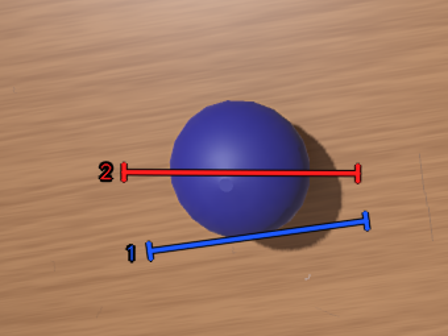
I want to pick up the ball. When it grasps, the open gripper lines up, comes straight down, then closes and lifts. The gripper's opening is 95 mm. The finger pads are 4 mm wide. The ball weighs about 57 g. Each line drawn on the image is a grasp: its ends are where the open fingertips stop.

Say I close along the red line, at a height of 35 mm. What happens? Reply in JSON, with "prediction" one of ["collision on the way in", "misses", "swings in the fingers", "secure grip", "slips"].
{"prediction": "secure grip"}
